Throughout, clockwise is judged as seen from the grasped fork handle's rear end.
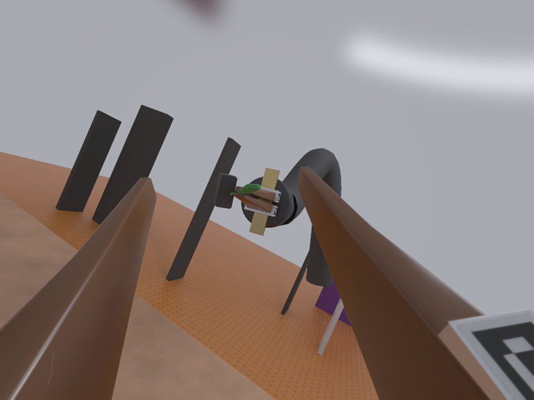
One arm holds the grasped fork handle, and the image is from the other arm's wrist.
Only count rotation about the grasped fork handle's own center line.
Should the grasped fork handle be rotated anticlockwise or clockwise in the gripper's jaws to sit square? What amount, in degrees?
10.4 degrees anticlockwise
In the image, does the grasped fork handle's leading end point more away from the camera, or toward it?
Toward
